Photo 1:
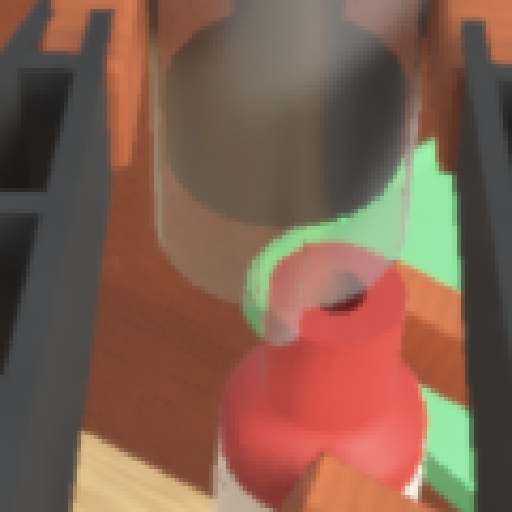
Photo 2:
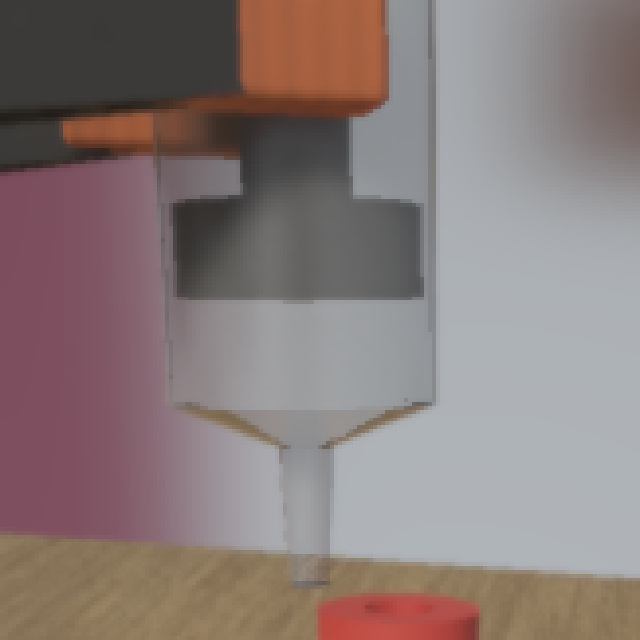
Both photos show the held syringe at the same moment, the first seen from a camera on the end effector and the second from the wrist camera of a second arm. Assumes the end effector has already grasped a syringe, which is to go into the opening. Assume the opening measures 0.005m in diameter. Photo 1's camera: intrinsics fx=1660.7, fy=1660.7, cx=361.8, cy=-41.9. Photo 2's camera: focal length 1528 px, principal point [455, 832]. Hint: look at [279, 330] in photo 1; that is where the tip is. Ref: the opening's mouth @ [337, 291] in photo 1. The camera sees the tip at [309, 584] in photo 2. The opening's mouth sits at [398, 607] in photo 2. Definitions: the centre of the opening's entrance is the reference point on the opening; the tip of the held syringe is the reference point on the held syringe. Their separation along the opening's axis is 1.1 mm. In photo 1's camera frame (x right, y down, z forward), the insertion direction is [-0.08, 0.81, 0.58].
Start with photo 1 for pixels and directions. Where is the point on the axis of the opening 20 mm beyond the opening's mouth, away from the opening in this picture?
[356, 109]

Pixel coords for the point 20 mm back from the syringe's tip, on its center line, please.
[284, 145]

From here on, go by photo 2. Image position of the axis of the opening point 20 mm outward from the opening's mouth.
[400, 318]

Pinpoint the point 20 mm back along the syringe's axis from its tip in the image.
[300, 300]

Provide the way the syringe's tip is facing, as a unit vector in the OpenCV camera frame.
[0.00, 0.95, 0.31]

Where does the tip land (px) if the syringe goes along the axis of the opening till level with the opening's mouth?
[309, 598]

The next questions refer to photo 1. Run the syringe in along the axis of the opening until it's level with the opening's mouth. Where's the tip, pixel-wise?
[278, 339]

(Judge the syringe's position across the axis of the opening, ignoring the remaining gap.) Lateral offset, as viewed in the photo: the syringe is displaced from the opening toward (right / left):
Left

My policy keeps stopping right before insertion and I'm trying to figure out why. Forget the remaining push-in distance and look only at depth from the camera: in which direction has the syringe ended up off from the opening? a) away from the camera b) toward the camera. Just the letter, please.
b

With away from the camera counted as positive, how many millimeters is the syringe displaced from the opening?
-5.8 mm

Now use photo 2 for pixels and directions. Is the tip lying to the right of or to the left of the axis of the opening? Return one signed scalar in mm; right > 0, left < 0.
-6.5

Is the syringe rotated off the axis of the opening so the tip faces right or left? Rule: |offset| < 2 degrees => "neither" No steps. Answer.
neither
